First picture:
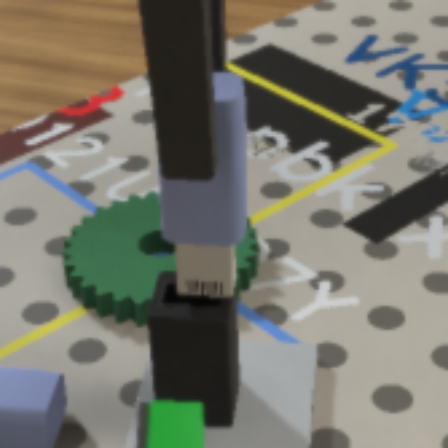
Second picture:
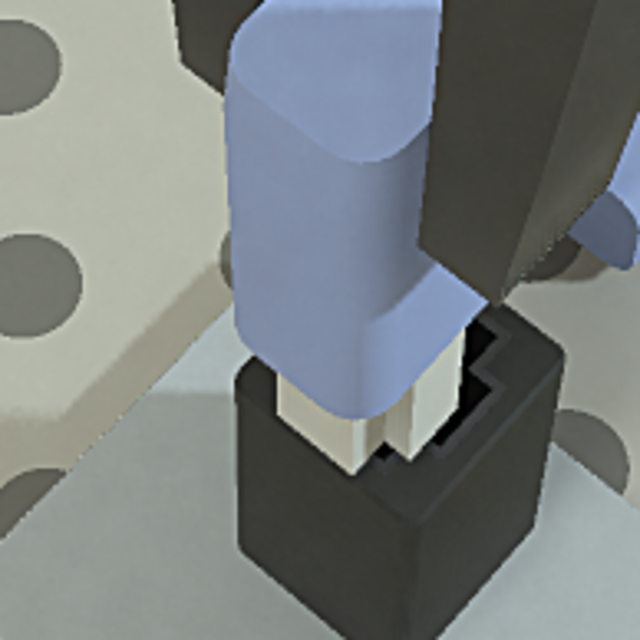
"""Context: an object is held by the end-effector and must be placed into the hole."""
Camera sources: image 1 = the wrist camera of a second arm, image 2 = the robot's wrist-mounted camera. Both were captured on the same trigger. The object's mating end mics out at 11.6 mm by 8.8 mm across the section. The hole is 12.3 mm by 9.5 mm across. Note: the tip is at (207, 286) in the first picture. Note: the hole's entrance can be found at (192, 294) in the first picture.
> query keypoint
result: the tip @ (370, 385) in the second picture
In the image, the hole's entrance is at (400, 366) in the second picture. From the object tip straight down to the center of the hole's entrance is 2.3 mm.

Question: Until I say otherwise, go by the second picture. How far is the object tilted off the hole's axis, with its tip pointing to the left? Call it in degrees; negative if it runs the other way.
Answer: -0.7
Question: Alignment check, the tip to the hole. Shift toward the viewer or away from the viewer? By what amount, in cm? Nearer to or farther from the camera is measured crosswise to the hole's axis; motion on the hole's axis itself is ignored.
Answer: 0.27 cm away
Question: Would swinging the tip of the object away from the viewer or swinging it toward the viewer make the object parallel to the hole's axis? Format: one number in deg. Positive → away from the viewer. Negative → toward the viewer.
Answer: -0.7
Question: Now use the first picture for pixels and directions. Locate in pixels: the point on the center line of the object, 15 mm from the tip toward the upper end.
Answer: (205, 229)
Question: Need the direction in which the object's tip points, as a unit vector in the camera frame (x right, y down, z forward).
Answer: [0.03, 0.86, 0.50]
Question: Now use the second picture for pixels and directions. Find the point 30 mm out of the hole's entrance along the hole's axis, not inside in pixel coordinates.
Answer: (418, 158)
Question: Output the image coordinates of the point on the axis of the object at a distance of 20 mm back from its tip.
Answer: (375, 255)
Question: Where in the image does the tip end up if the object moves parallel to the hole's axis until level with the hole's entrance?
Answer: (369, 399)
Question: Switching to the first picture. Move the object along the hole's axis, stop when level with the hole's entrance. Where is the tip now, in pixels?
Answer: (207, 295)
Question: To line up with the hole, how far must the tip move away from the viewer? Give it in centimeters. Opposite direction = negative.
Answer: 0.06
